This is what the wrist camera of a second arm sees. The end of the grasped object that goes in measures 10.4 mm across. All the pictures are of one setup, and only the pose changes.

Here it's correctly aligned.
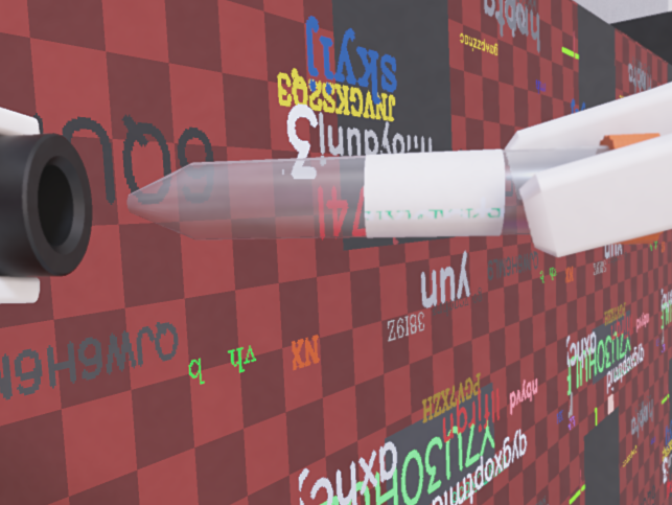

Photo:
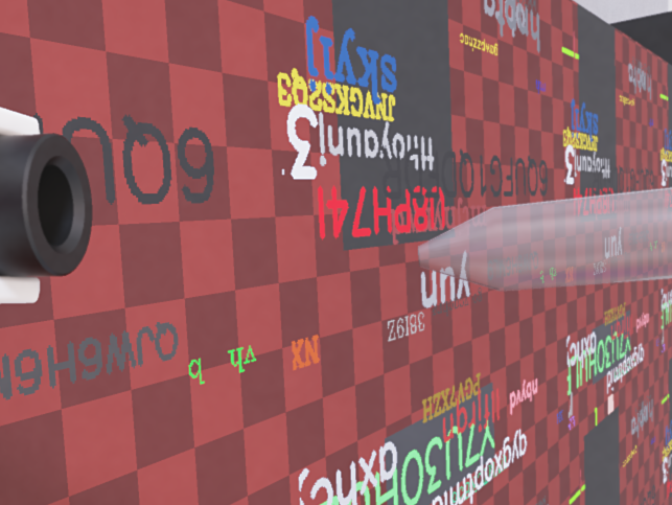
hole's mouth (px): (62, 205)

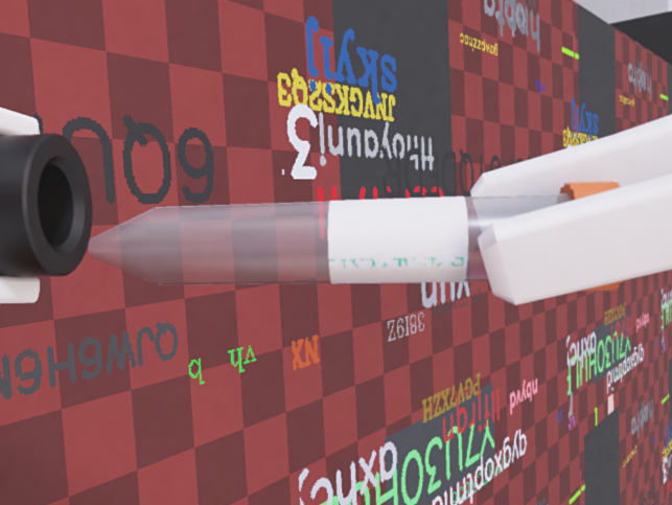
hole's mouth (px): (62, 205)

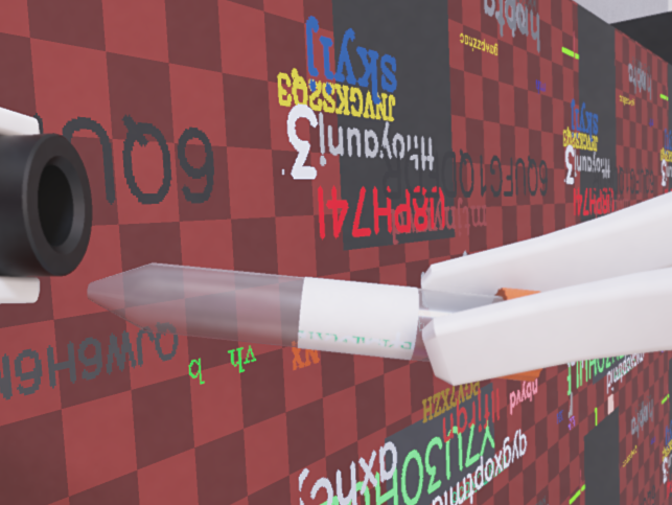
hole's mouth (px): (62, 205)
